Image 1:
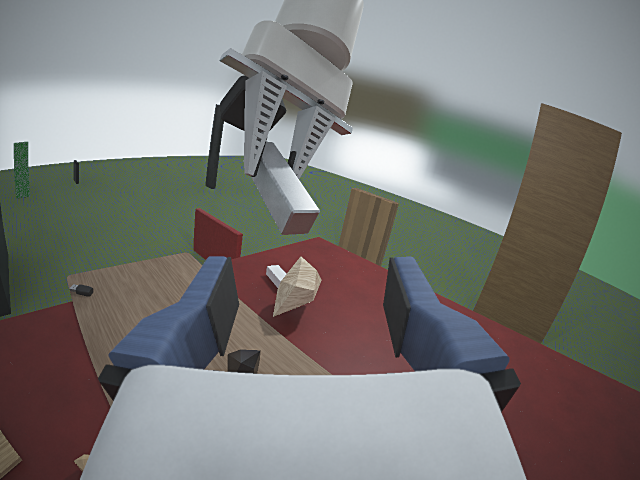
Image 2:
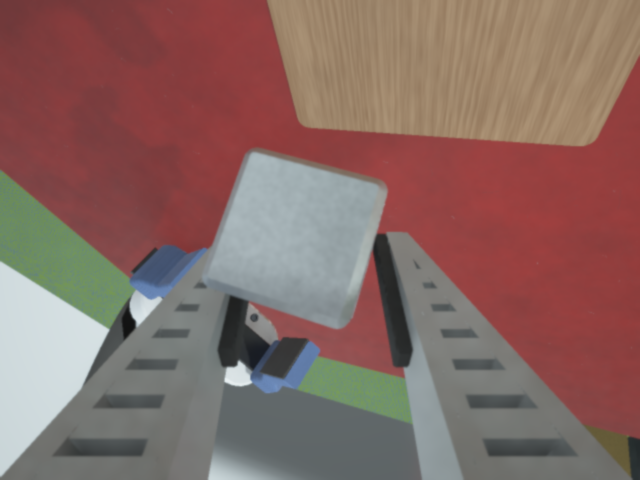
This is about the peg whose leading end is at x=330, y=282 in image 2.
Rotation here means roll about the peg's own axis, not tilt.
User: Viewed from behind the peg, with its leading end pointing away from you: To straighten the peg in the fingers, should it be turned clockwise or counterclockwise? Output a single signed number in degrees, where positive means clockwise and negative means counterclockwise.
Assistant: -18
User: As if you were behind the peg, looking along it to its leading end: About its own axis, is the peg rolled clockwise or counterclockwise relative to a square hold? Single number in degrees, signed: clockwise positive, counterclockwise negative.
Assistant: +18
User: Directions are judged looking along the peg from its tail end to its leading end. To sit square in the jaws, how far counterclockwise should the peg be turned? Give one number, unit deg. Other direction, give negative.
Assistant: +18
